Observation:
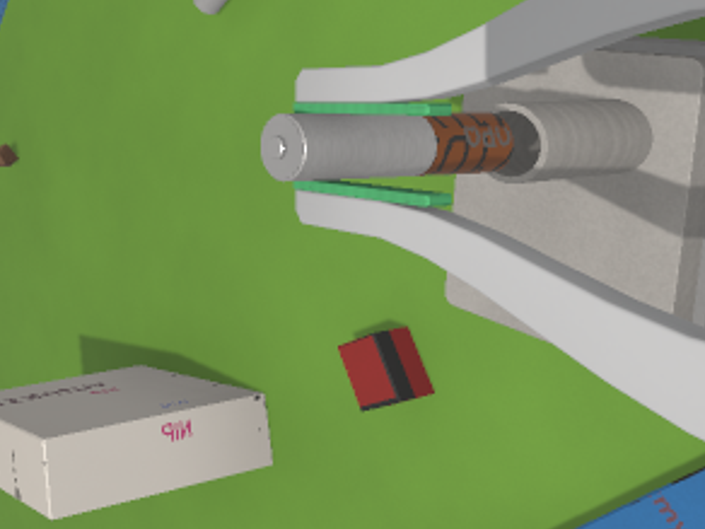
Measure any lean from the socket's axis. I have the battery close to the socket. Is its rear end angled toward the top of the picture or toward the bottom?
Top

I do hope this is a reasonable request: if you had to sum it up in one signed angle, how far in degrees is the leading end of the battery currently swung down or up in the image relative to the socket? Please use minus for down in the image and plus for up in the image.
-2°

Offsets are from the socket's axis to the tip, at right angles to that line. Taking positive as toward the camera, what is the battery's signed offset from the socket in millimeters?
+2.3 mm

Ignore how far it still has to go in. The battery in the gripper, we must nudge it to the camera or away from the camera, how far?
Away from the camera, 2.3 mm.

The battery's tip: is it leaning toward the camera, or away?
toward
